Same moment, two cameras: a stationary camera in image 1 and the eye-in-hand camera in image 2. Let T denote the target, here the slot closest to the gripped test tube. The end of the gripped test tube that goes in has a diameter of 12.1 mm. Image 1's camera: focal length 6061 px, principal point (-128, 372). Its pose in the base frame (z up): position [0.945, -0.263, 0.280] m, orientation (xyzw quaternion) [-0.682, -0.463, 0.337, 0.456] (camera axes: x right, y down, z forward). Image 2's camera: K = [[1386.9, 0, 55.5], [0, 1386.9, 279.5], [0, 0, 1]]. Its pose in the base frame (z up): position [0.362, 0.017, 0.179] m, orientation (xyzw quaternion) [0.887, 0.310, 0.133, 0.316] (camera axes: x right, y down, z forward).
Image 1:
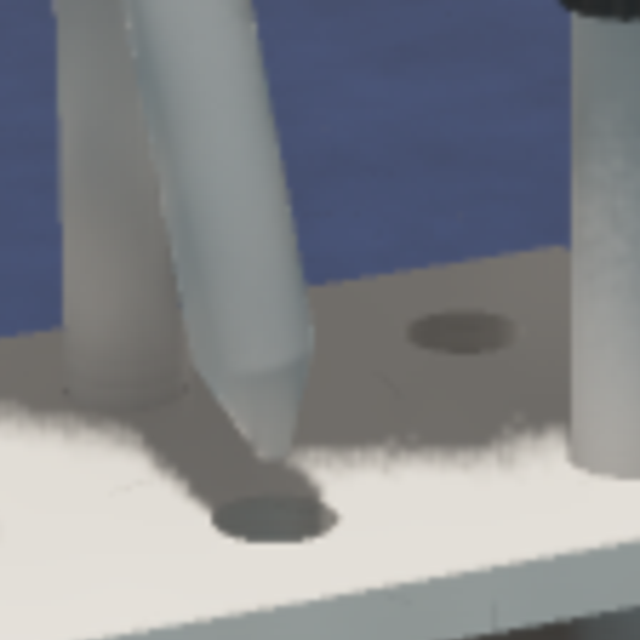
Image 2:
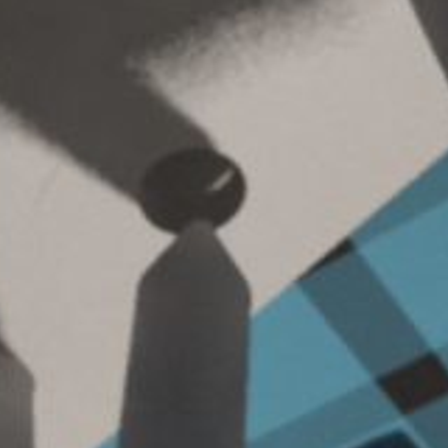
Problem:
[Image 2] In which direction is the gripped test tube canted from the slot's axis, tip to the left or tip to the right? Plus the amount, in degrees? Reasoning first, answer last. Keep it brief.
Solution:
Tip at (199, 230)
20 mm back along its center line: (188, 356)
If it were straight, that would be at (222, 352)
The difference has a component of 34.4 px to the left
At about 10.01 px/mm, that's 34.4 / 10.01 = 3.4 mm
Its tail end leans asin(3.4 / 20) = 10° that way, so its tip points to the right
Answer: 10° right
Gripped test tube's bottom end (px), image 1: (273, 454)
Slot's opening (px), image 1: (275, 519)
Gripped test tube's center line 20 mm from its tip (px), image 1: (237, 263)
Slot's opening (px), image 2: (192, 193)
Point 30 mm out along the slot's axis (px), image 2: (227, 374)
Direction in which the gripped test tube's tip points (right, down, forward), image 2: [0.13, -0.66, 0.74]
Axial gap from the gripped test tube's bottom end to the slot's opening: 6.8 mm
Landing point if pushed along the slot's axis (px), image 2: (192, 193)
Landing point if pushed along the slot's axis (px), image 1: (274, 519)

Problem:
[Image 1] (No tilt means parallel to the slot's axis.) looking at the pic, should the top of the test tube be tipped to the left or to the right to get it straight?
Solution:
right

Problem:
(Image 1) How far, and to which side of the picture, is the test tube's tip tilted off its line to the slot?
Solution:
10° to the right
